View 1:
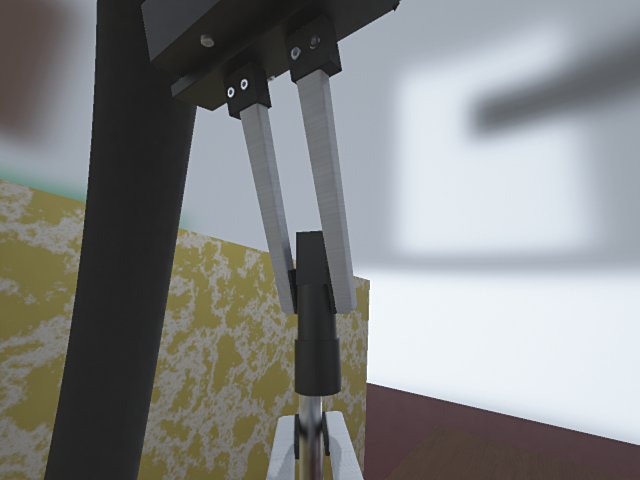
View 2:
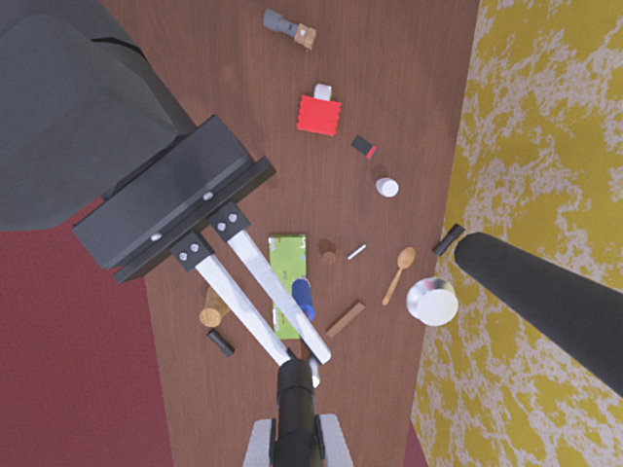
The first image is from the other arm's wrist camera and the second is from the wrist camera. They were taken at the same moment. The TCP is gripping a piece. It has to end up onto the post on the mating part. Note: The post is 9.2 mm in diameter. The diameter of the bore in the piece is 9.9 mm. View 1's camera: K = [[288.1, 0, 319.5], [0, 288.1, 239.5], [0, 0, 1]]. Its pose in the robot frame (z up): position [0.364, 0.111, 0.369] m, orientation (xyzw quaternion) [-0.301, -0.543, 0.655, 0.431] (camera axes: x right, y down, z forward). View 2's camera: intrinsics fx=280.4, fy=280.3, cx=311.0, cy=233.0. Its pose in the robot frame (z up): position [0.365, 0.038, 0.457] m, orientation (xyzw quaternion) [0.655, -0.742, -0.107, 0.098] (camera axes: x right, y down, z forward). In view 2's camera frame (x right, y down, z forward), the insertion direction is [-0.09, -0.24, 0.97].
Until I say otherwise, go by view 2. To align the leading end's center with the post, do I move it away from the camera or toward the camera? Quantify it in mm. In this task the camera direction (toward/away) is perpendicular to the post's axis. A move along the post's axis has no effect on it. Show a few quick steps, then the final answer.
View 2: leading end at [295, 372], post at [311, 382]
View 1: leading end at [318, 389], post at [310, 383]
Let g be the gap along the axis, d the offset away from view 2's camera, and s the offset to the right in view 2
s ≈ -8.0 mm
In view 2 it looks -5.4 mm out along the axis: 0.67 g + 0.74 d + 0.03 s = -5.4
In view 1 it looks -2.2 mm out along the axis: 0.97 g + 0.19 d + 0.12 s = -2.2
Solving: g = 0.1 mm, d = -7.1 mm
=> 7.1 mm away

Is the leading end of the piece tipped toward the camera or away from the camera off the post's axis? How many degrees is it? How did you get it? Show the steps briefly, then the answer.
Leading end at [295, 372]
30 mm back along its center line: [297, 425]
If it were straight, that would be at [297, 425]
The difference has a component of 0.0 px toward the camera
At about 1.96 px/mm, that's 0.0 / 1.96 = 0.0 mm
Its tail end leans asin(0.0 / 30) = 0° that way
=> 0 deg

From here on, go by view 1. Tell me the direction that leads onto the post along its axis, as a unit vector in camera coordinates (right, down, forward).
[0.02, 0.97, -0.23]

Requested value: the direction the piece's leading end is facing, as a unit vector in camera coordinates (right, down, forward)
[0.02, 0.97, -0.23]

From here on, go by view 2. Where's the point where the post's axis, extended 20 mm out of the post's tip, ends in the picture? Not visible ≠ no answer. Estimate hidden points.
[314, 415]

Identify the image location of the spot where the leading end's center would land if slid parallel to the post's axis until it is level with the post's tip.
[295, 372]

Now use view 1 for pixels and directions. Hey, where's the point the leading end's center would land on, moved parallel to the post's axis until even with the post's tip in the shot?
[318, 390]

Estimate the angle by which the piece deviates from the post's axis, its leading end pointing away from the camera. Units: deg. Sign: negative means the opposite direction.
0
